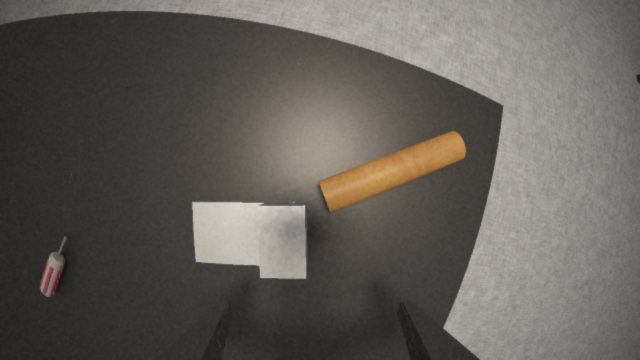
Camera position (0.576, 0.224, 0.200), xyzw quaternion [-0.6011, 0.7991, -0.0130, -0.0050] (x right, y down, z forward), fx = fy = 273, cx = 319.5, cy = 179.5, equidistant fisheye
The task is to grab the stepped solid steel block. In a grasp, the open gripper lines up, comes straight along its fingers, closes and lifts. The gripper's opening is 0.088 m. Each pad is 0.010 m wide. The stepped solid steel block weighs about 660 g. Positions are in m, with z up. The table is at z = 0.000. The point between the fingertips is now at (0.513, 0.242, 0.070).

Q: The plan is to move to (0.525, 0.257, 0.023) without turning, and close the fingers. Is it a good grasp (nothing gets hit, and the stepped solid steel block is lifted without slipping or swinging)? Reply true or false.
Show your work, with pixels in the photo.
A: Open fingertips: (224, 268) and (352, 269)
Their height above the table: 0.023 m
Way in: clear.
The fingers overlap it by 0.013 m from their tips.
Width at the pads: 0.027 m
Once gripped, the pads press on it head-on.
Weight: about 660 g
Center of mass: (262, 235)
The pads can hold that.
Answer: true
